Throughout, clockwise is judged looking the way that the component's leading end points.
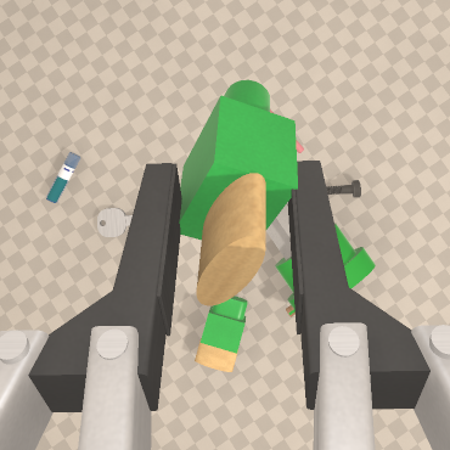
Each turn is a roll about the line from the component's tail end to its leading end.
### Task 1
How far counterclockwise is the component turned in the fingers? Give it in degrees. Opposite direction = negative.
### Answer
-25

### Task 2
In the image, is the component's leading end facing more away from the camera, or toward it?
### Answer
Away

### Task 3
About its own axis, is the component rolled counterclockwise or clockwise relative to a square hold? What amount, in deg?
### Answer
Clockwise, 25°
